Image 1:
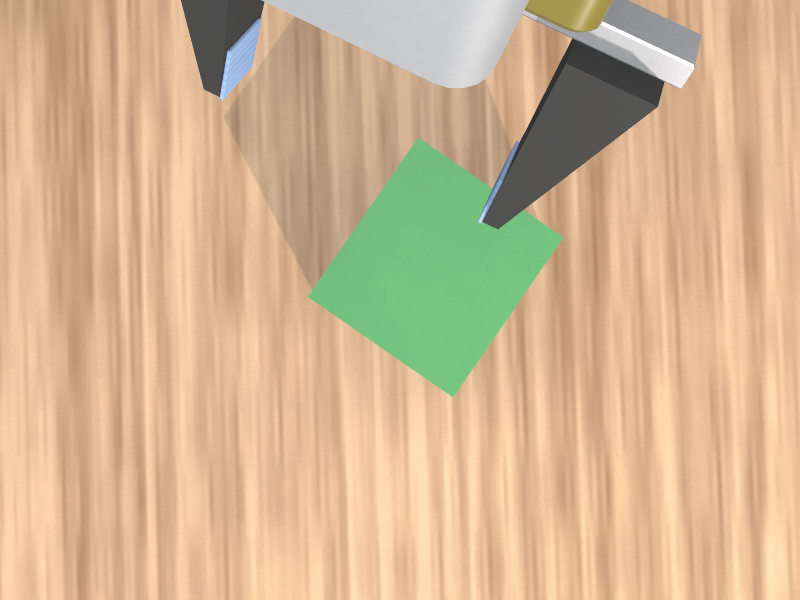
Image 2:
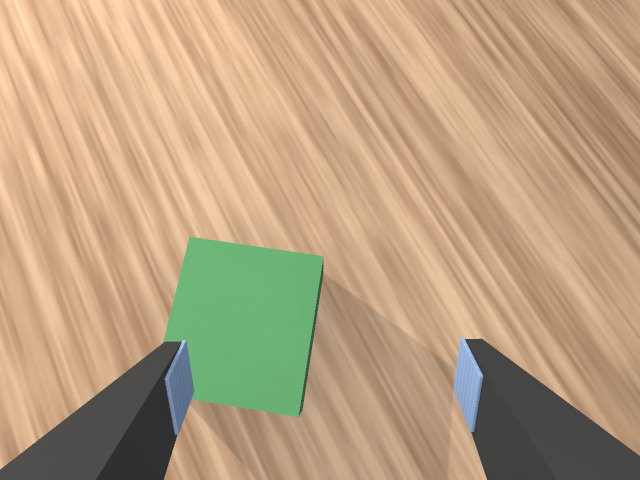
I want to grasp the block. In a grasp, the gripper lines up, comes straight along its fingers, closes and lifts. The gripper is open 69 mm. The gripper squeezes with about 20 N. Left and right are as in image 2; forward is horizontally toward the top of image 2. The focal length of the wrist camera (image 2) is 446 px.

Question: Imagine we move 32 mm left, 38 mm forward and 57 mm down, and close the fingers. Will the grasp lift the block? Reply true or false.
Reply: true
